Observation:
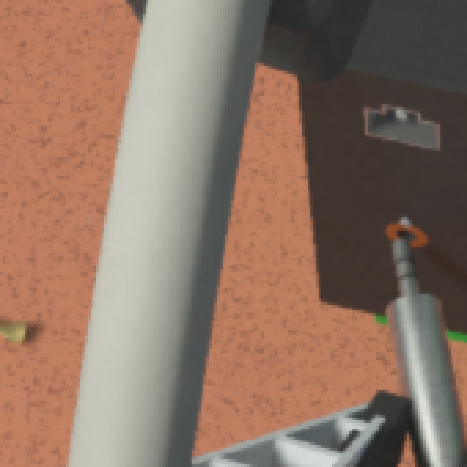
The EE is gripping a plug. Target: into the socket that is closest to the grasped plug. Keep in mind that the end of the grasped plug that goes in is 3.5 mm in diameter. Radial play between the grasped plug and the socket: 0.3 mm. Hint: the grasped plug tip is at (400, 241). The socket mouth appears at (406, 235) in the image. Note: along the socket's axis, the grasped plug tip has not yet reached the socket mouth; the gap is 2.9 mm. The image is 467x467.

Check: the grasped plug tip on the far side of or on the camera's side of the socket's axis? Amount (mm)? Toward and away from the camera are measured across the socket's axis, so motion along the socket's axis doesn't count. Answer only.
2.2 mm to the camera's side
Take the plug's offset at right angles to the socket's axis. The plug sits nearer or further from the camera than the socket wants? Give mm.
Nearer, 2.2 mm.
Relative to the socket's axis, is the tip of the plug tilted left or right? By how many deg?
25 deg left
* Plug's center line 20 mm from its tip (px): (418, 336)
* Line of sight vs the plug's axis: 60 deg
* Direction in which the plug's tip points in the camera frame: [-0.22, -0.82, 0.53]
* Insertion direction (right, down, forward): [0.21, -0.79, 0.57]
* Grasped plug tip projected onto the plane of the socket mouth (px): (404, 228)
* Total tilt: 25 deg
